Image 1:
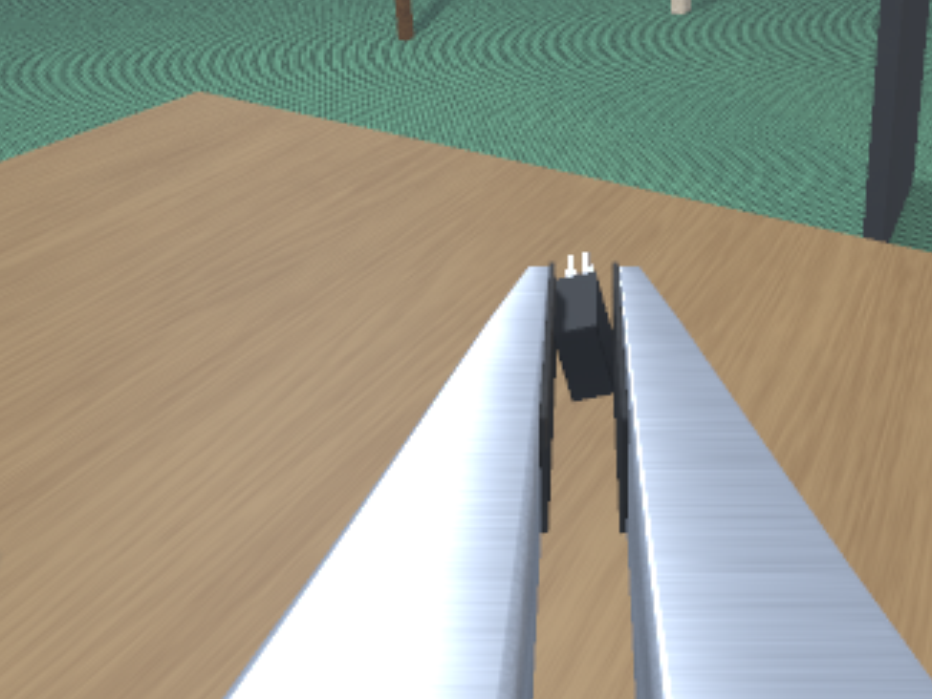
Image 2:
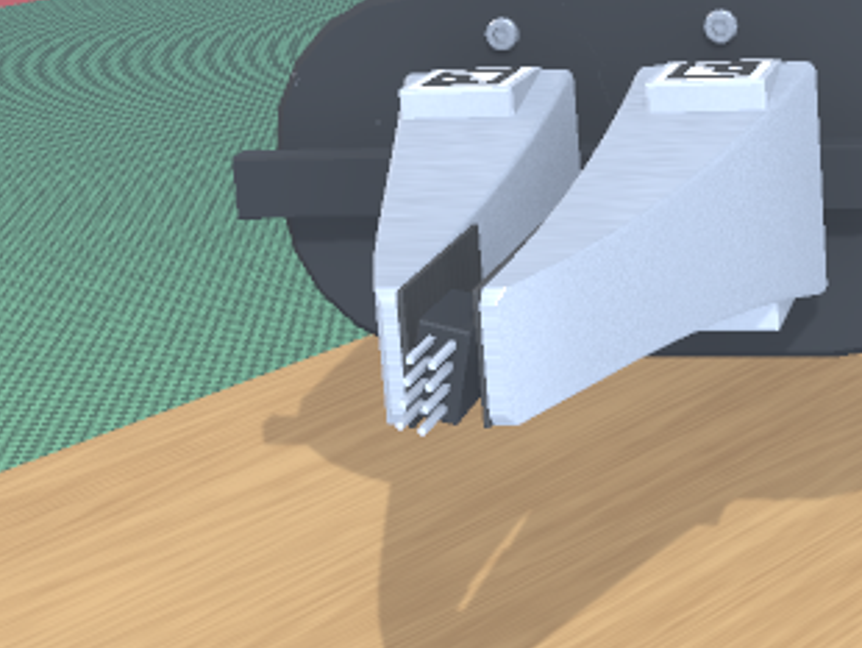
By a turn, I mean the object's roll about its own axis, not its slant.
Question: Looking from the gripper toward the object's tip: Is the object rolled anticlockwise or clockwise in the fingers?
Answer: Anticlockwise

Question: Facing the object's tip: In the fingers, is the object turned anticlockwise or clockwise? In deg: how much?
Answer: Clockwise, 13.7°
